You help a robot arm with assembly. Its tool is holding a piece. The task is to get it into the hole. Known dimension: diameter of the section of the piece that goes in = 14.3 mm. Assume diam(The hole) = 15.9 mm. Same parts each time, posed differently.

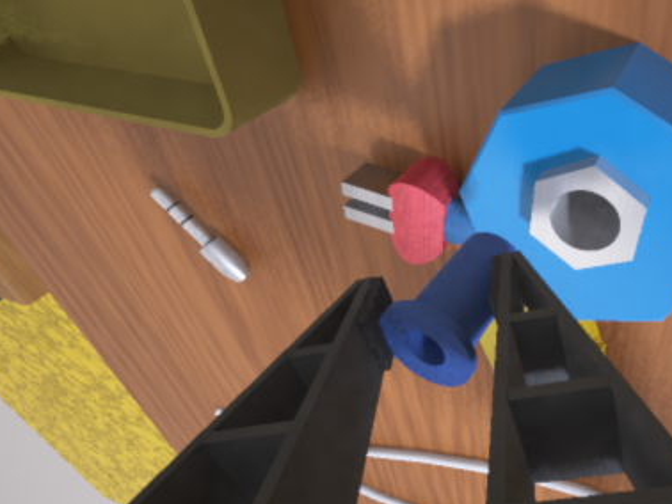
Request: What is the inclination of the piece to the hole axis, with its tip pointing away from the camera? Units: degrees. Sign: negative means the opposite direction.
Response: -3.1
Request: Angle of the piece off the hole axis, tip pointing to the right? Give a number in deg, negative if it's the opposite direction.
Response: 4.7
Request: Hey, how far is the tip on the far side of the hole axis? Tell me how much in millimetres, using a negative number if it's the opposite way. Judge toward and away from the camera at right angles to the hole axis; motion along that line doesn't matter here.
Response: 9.1
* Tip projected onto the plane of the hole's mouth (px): (517,222)
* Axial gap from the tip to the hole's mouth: 14.9 mm

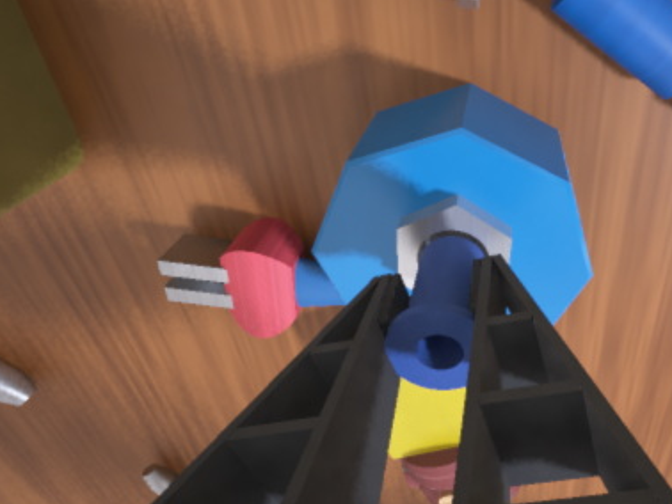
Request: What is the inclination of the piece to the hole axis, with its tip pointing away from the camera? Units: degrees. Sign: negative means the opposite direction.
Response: 0.0
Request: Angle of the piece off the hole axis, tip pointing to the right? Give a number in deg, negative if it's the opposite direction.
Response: 0.0
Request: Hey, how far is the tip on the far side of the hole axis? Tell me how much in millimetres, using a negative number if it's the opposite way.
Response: 0.0
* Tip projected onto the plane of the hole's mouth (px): (453,261)
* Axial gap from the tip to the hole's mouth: 1.1 mm

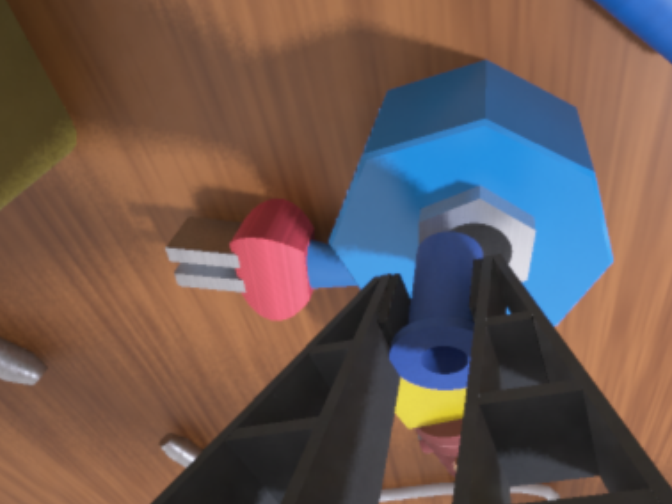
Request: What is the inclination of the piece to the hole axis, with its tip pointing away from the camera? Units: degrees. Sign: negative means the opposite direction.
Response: -2.7
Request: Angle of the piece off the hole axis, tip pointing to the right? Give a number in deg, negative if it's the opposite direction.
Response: -1.5
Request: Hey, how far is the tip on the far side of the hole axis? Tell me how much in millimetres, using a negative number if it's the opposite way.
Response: 1.2
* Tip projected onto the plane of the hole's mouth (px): (450,255)
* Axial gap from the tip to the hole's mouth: 0.5 mm

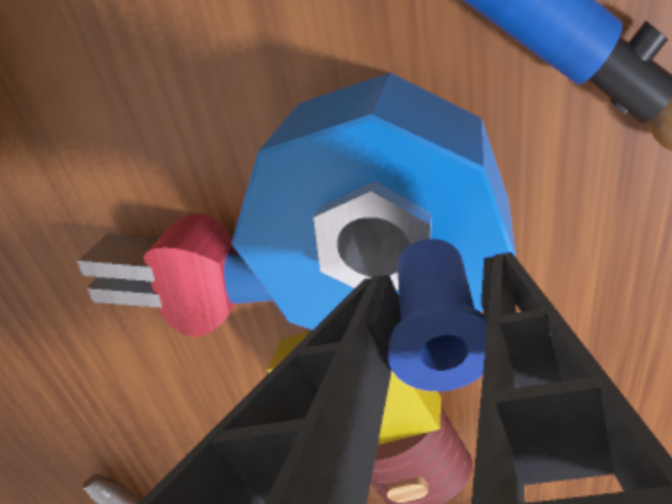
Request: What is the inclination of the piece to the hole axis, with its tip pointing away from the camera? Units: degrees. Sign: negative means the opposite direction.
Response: 2.3
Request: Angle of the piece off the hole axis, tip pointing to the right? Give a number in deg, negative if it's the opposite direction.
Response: -8.4
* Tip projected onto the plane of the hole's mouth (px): (431,255)
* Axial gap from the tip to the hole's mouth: 4.3 mm

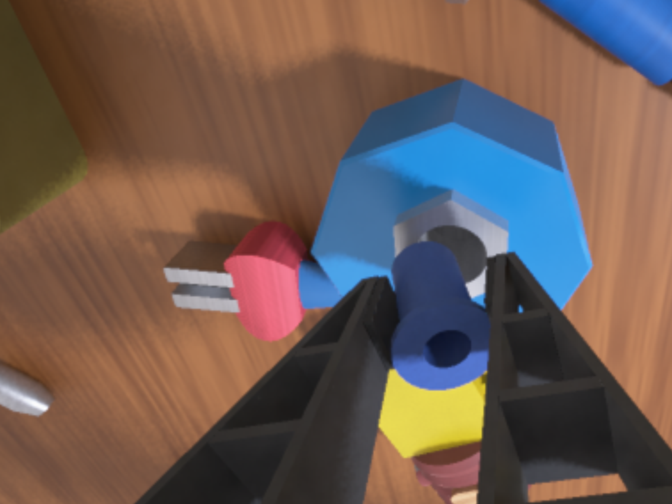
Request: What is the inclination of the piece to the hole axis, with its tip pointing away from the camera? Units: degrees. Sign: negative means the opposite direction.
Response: 6.9
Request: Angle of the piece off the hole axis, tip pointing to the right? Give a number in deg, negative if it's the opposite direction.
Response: -15.1
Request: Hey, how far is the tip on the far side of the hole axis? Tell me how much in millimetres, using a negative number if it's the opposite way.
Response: 3.3
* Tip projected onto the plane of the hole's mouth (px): (426,264)
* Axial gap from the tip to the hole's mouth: 2.2 mm

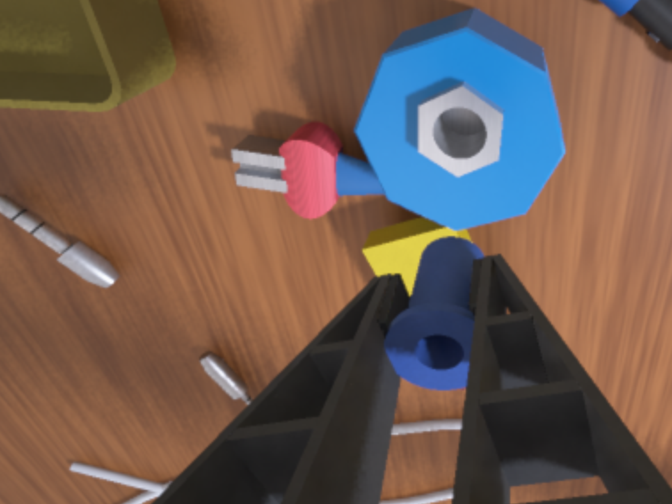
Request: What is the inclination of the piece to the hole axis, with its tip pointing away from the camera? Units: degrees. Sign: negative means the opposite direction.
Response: 0.6
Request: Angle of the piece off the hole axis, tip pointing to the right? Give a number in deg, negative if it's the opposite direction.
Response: -1.0
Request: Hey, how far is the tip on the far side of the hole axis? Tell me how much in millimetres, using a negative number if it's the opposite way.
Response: 6.9
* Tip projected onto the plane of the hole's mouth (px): (472,159)
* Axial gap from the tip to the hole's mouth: 55.1 mm

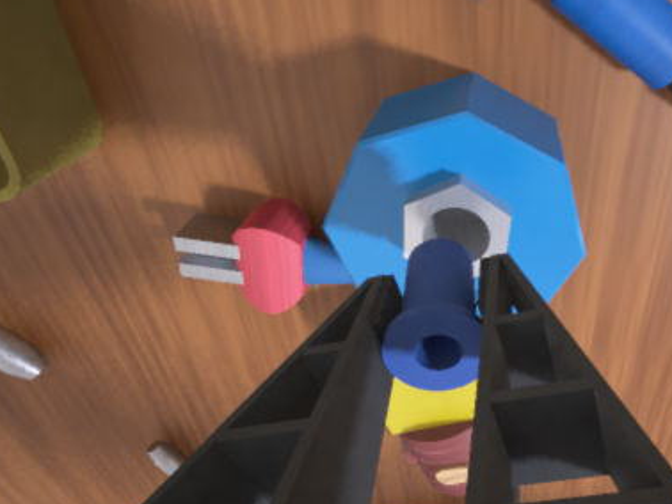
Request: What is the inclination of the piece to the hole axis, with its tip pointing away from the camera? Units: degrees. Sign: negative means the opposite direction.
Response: 1.9
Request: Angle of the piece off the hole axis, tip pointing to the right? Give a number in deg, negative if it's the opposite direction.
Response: -5.1
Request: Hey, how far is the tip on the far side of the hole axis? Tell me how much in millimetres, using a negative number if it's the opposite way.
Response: 1.1
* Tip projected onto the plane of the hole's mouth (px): (445,239)
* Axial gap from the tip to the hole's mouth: 10.8 mm

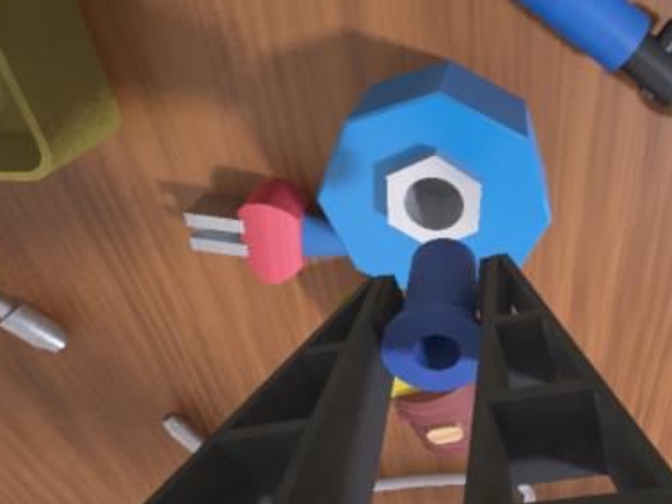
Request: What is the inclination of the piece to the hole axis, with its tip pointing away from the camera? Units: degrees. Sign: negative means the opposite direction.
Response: 1.3
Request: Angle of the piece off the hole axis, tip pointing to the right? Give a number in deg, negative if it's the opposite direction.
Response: -2.8
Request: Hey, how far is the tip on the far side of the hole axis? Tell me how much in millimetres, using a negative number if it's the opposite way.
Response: -2.3
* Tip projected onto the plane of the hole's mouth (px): (455,201)
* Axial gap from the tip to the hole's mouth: 29.3 mm
